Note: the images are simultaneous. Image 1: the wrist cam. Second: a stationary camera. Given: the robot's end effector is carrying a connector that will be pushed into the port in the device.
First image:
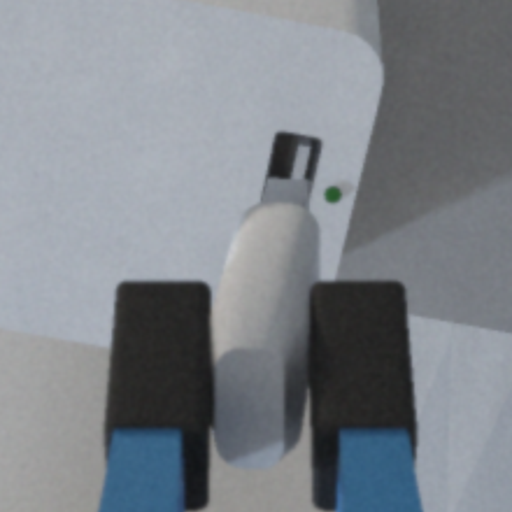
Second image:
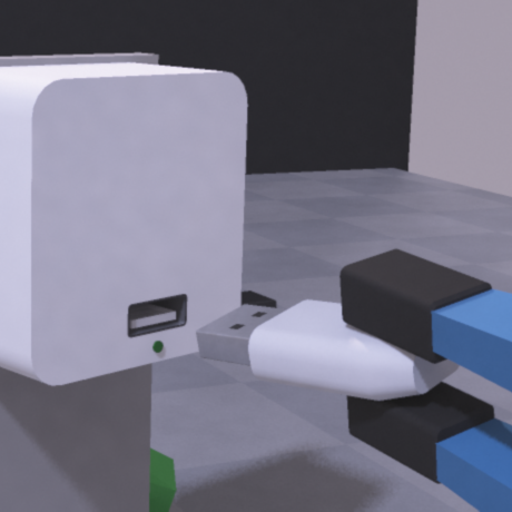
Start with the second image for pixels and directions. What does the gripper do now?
Swing the connector's back end 5.7 deg down in the image, pivoting on its tip. Turn it 10.9 deg clockwise, as seen from its back end. Shift the connector 0.12 cm towards the camera. Then slide it straight in.
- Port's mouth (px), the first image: [288, 185]
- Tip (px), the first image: [288, 230]
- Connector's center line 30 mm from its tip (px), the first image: [260, 361]
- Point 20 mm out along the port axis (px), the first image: [285, 271]
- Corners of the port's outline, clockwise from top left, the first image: [278, 133], [319, 141], [297, 236], [257, 228]
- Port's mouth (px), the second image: [157, 315]
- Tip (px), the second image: [222, 330]
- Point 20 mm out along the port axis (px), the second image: [248, 341]
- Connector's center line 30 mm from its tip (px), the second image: [383, 353]
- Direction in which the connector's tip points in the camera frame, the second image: [-0.74, -0.07, 0.67]
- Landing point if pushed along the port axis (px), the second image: [163, 313]
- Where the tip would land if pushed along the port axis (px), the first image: [290, 175]
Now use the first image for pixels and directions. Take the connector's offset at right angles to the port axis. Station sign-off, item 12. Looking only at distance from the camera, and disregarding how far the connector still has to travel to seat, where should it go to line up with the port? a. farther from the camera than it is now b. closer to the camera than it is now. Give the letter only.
a
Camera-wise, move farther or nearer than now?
Farther
